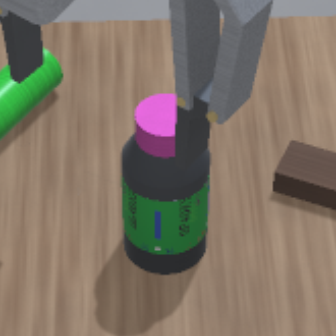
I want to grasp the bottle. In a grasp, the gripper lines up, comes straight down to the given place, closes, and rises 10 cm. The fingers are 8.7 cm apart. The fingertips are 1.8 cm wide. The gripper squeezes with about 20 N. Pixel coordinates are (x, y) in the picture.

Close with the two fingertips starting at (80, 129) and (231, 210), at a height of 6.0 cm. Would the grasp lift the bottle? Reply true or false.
true
